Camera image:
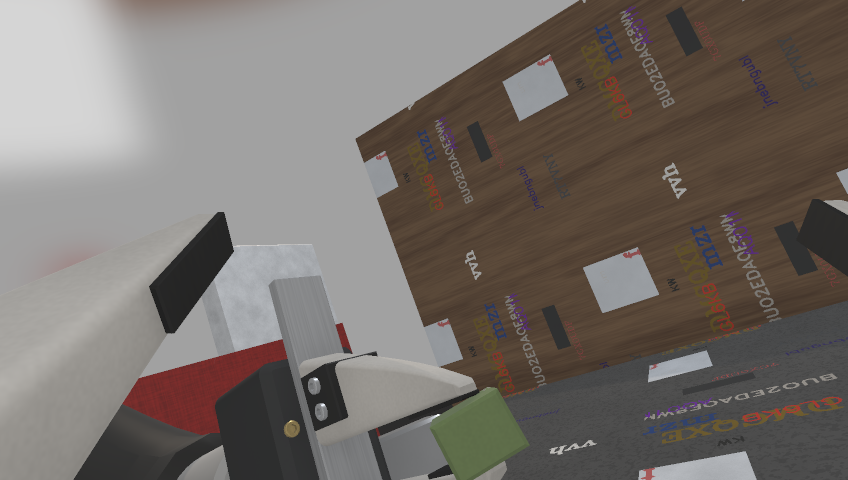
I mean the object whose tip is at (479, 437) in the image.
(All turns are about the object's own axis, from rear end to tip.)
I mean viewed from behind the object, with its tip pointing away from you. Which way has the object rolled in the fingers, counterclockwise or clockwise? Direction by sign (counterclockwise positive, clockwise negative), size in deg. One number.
-8.8
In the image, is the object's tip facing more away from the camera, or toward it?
toward
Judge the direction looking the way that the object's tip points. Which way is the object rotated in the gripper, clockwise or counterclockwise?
clockwise
